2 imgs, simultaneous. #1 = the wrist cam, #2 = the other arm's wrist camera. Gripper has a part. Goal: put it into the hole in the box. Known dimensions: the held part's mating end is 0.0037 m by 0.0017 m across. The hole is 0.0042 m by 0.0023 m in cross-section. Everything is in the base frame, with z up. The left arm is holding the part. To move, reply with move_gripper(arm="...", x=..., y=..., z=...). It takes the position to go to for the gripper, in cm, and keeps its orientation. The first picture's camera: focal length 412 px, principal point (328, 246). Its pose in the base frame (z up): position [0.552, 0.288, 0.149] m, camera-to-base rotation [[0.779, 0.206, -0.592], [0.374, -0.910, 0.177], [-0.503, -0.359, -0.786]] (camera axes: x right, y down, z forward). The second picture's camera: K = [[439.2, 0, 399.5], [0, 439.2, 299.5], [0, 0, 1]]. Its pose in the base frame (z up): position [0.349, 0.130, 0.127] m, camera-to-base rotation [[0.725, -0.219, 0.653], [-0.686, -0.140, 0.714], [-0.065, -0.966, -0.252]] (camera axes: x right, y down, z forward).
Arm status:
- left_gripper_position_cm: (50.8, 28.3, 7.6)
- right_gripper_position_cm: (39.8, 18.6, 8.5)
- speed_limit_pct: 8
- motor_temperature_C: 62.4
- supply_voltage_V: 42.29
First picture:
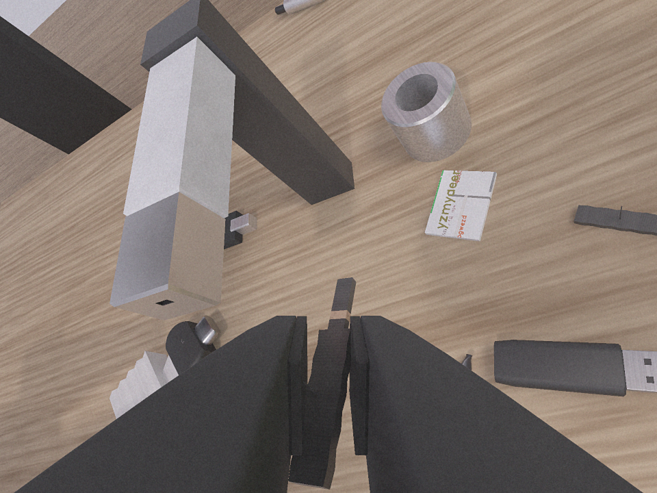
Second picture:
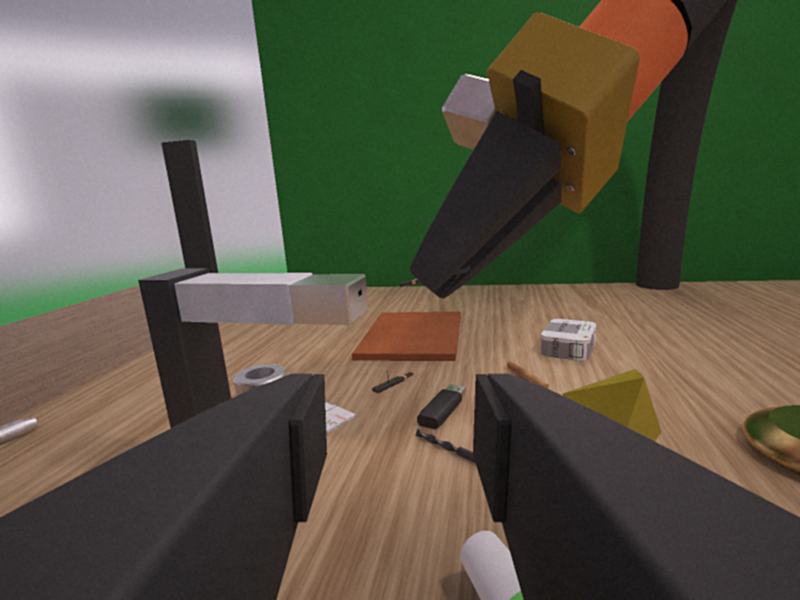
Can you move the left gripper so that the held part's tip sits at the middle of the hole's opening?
move_gripper(arm="left", x=46.5, y=26.3, z=8.4)
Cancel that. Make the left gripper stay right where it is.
move_gripper(arm="left", x=50.8, y=28.3, z=7.6)
